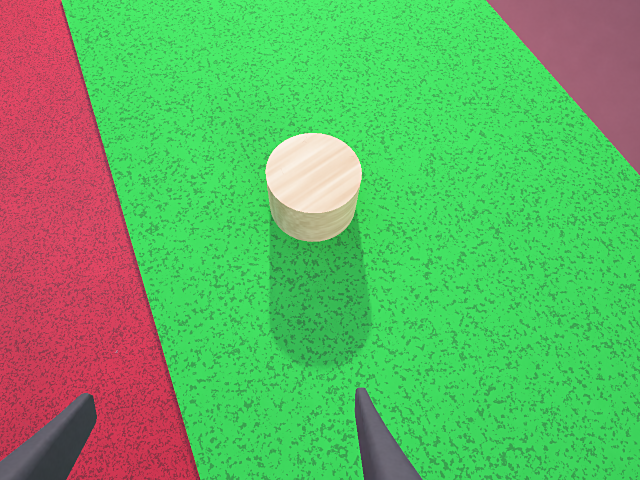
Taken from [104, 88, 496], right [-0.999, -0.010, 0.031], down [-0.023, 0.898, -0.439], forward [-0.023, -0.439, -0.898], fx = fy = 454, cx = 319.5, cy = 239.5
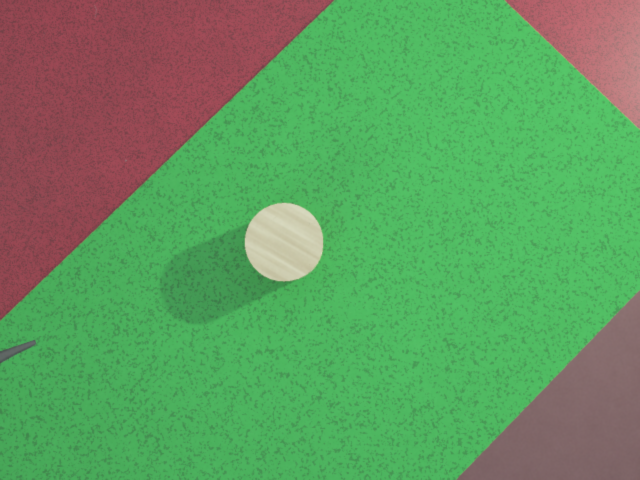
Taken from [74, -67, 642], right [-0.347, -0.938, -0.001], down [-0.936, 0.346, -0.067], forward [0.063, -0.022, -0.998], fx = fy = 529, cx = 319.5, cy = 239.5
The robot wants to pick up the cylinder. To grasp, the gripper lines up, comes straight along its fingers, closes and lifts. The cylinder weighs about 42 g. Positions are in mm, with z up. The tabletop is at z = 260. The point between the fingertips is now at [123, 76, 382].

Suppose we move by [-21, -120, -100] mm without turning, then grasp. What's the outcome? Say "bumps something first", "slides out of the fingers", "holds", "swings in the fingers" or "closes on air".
holds

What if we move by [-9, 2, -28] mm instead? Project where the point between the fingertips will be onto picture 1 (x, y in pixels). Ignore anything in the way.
[272, 423]

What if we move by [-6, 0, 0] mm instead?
[253, 404]
